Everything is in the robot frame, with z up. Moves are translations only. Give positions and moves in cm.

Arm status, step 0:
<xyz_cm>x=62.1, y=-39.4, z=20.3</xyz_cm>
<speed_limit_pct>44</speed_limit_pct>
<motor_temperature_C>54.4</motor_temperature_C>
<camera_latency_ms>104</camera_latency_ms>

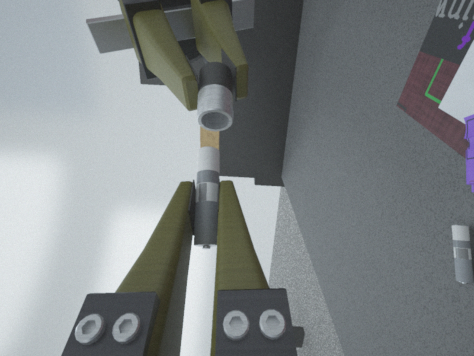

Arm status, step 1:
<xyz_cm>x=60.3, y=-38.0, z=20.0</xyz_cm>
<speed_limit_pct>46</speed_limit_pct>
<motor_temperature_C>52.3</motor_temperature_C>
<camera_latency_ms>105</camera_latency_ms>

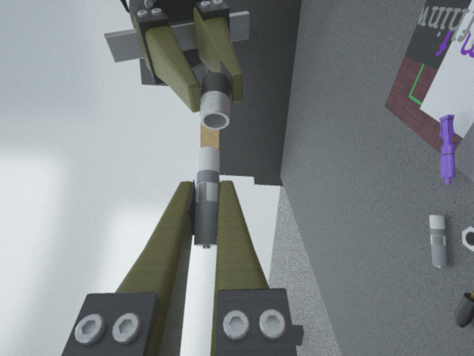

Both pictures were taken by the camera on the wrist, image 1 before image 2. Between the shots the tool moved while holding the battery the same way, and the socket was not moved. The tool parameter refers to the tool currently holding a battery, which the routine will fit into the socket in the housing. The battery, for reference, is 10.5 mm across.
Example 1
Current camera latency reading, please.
105 ms

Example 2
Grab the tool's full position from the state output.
x=60.3, y=-38.0, z=20.0

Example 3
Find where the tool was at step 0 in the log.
x=62.1, y=-39.4, z=20.3
